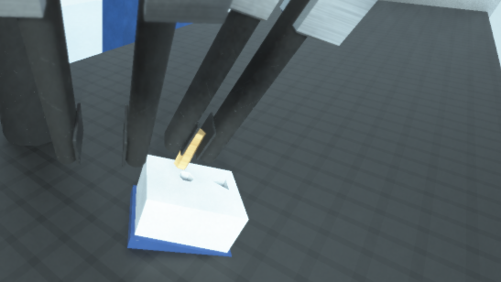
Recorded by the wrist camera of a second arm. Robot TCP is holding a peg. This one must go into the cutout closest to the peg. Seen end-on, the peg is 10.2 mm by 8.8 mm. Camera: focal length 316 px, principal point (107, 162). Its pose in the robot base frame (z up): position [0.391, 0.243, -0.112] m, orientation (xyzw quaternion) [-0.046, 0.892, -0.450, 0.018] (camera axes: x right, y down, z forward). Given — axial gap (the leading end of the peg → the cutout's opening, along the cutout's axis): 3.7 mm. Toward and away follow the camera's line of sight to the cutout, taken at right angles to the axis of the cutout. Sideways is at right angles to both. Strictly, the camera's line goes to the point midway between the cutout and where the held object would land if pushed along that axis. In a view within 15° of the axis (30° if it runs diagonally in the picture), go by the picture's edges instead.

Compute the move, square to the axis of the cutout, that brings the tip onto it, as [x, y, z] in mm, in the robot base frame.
[-5.1, 6.4, -0.8]
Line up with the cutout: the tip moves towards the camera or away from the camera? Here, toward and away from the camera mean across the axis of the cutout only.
towards
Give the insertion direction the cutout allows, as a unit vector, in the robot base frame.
[0.16, 0.00, -0.99]
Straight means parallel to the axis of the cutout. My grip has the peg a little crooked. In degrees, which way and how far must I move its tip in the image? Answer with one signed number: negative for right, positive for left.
-6°
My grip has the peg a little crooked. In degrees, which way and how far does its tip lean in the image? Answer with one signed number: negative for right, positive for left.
6°
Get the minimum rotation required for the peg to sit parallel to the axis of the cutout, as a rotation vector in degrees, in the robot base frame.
[0, 6, 0]
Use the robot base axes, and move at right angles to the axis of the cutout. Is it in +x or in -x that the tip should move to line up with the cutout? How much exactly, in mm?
-x, 5.1 mm
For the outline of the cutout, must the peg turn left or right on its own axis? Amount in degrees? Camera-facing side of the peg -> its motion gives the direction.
Unclear from this view: somewhere between 14° left and 15° right. A closer look or another angle would help.
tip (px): (179, 165)
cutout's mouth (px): (186, 176)
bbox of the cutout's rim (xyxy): [179, 171, 193, 181]
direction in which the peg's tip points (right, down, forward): [-0.28, 0.76, 0.59]
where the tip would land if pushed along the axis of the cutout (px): (178, 169)
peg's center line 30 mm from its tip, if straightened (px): (193, 130)
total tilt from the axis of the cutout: 6°
